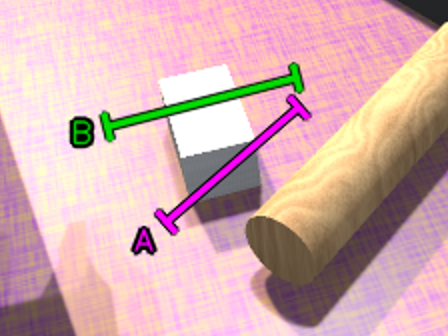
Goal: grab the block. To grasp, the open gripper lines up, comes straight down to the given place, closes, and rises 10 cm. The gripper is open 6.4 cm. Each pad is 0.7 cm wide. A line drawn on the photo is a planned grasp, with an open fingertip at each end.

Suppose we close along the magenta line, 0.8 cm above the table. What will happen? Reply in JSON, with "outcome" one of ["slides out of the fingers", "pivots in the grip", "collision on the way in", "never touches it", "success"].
{"outcome": "slides out of the fingers"}
